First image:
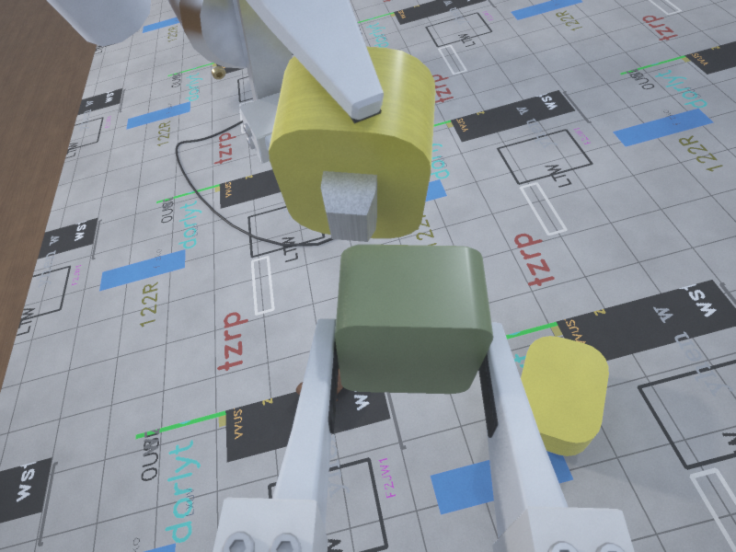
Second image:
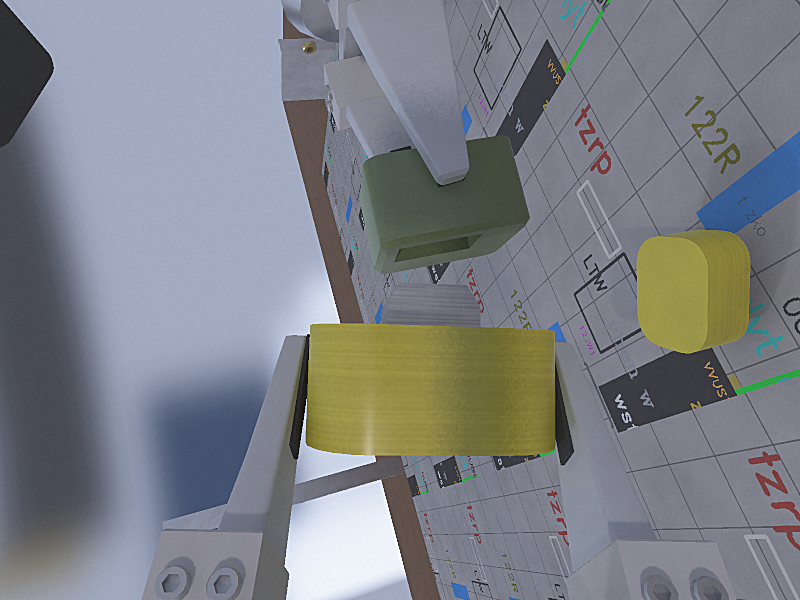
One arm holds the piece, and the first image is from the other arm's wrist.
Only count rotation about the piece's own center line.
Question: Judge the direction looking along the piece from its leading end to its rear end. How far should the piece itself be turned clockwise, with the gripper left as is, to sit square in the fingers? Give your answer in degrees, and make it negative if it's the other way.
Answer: 6
